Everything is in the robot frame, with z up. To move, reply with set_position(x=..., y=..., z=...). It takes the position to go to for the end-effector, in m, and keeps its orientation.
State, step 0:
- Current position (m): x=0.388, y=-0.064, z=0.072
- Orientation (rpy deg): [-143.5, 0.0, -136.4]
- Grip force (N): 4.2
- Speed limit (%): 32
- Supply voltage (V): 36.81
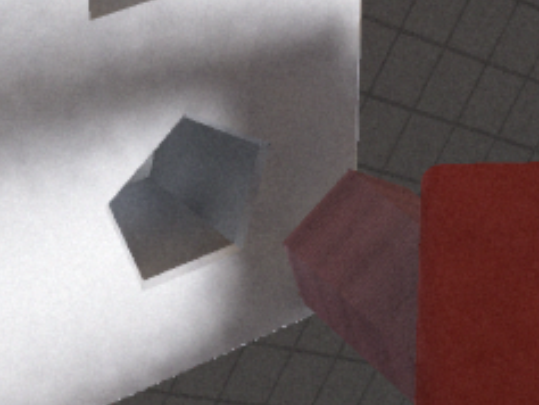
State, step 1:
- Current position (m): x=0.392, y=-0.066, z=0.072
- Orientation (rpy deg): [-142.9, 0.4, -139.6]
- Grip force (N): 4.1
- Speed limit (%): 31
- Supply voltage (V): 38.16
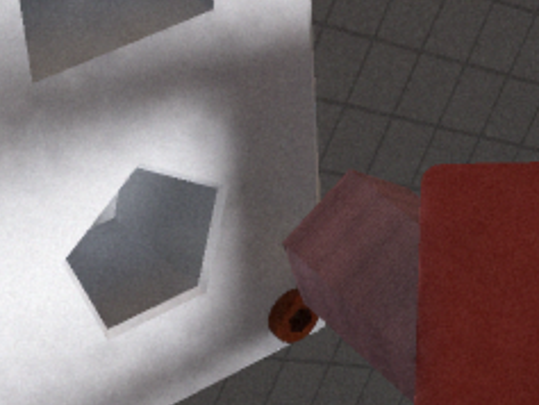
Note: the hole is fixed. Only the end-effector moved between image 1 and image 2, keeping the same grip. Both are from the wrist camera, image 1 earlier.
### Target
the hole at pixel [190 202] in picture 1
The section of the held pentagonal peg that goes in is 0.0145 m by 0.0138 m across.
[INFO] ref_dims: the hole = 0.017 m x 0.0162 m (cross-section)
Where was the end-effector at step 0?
x=0.388, y=-0.064, z=0.072
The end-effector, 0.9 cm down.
set_position(x=0.392, y=-0.066, z=0.063)
